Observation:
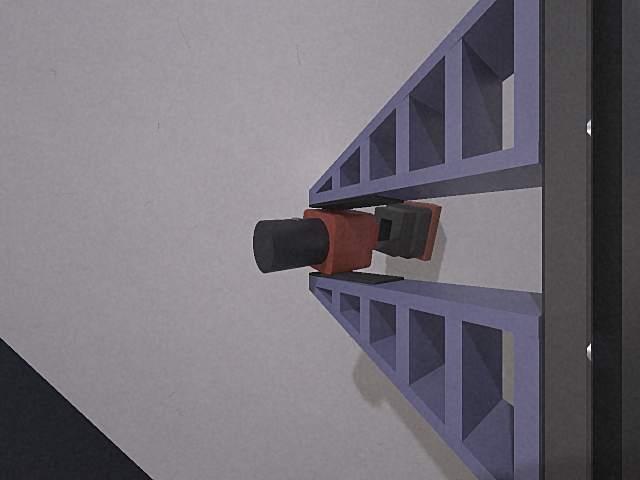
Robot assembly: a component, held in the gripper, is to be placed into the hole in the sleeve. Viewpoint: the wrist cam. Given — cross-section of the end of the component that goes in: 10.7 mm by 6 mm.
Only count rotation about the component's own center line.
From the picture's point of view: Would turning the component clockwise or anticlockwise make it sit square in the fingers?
anticlockwise

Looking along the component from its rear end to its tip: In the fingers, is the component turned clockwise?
yes

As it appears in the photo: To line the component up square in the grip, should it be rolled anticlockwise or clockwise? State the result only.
anticlockwise

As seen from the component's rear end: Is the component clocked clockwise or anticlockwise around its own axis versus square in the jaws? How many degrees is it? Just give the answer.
13° clockwise
